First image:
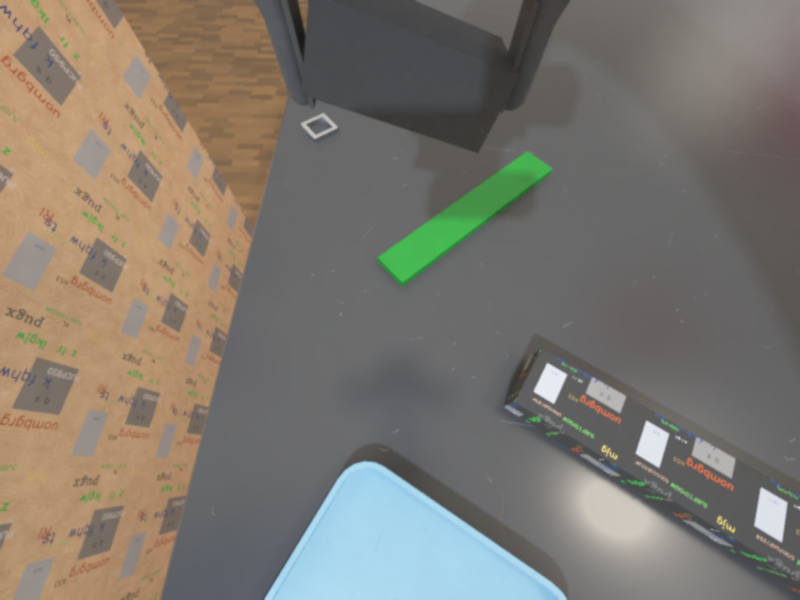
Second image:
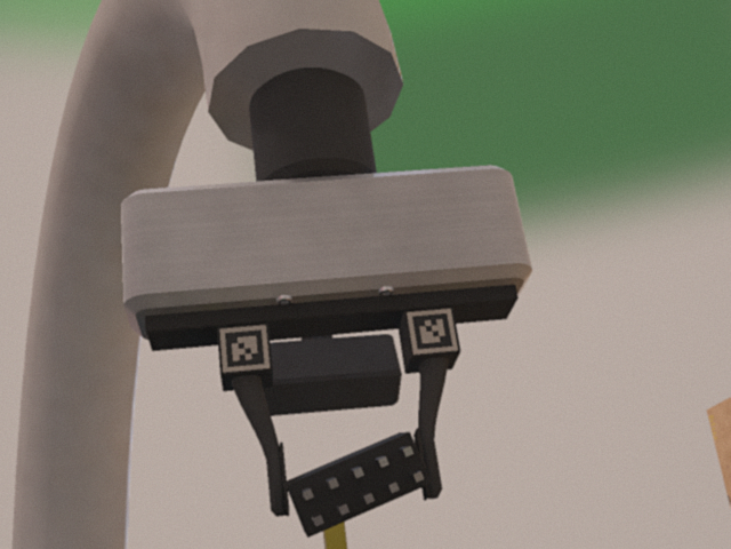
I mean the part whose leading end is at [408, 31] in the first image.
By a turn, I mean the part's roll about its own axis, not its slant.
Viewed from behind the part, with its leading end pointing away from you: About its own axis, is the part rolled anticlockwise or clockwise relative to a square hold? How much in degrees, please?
Clockwise, 17 degrees
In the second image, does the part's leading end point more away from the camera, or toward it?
Toward
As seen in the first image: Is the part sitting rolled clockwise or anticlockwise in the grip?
Clockwise
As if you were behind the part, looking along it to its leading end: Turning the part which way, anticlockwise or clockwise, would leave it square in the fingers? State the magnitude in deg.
Anticlockwise, 17 degrees
